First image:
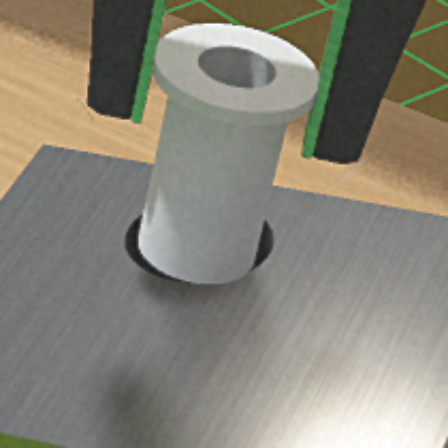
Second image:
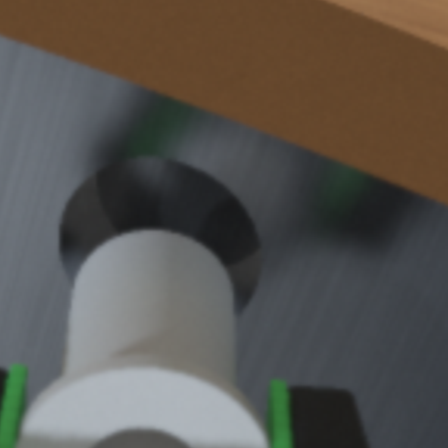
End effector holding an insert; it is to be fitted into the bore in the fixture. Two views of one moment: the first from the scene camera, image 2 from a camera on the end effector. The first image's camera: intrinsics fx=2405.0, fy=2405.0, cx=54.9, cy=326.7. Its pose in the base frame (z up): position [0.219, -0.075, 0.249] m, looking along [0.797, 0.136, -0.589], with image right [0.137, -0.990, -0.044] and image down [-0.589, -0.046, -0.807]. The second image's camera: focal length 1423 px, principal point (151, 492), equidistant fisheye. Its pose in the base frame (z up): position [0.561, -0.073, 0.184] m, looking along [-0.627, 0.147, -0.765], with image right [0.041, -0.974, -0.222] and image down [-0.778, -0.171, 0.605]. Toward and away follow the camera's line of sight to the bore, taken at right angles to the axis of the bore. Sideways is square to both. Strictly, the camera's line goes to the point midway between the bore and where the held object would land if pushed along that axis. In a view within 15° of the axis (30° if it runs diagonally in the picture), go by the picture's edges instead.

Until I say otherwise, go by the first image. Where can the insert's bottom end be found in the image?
(196, 249)

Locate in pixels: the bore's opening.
(199, 239)

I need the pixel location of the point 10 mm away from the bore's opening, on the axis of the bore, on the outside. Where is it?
(198, 178)

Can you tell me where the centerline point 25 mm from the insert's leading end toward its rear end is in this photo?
(231, 92)

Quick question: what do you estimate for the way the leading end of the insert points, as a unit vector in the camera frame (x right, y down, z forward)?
[-0.15, 0.79, 0.59]

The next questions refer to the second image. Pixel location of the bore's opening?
(158, 252)

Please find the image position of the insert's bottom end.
(153, 301)

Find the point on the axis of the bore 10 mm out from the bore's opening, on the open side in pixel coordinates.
(135, 302)

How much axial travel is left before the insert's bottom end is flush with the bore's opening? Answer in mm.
1.7 mm

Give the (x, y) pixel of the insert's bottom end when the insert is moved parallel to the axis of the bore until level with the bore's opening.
(156, 293)

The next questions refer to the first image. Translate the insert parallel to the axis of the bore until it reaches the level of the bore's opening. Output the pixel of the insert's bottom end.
(196, 259)

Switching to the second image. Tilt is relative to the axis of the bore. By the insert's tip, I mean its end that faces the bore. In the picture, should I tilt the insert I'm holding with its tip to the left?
No

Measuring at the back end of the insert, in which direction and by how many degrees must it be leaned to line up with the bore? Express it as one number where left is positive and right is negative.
+10°

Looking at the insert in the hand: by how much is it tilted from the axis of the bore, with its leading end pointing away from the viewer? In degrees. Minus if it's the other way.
+4

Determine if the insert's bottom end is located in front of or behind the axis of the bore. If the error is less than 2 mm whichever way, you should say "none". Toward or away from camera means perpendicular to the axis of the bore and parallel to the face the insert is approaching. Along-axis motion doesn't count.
behind

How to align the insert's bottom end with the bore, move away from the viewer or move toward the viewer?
toward

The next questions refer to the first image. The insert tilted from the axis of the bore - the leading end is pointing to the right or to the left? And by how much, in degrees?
left, 11°

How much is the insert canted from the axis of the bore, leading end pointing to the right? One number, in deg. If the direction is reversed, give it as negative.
-11
